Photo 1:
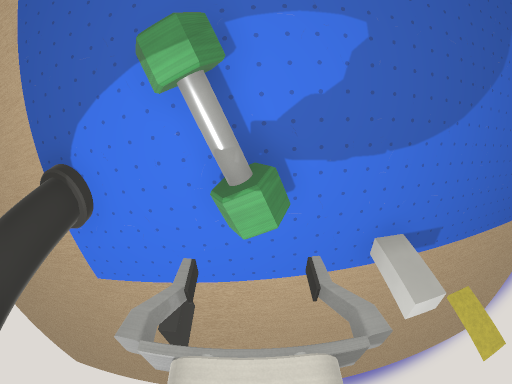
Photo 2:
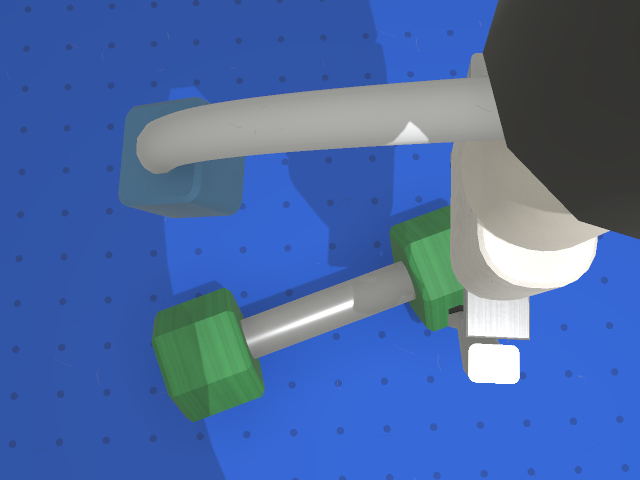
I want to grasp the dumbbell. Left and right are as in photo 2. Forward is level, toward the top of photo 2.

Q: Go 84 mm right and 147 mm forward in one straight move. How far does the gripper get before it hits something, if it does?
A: All the way
